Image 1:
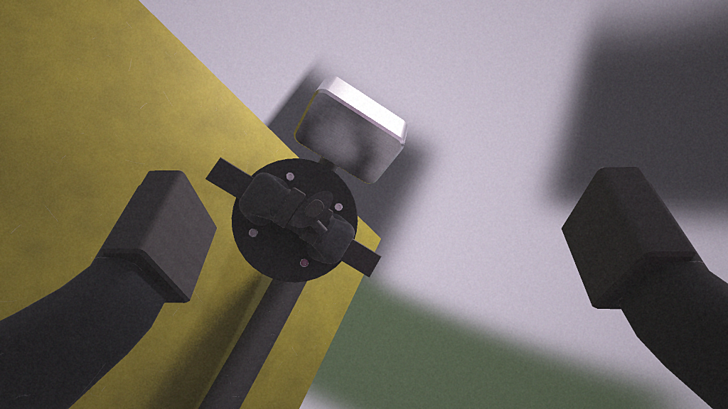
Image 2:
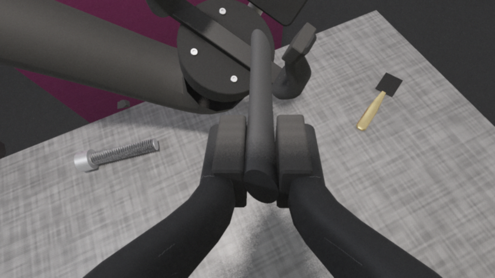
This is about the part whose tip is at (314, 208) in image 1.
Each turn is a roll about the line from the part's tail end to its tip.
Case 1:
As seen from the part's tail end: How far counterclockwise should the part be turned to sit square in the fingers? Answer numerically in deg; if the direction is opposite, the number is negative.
-15

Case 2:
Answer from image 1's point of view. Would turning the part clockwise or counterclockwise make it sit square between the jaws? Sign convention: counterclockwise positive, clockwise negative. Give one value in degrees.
15

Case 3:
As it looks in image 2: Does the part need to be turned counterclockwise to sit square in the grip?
no

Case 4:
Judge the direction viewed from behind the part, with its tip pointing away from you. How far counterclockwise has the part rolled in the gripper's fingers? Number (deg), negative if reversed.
15
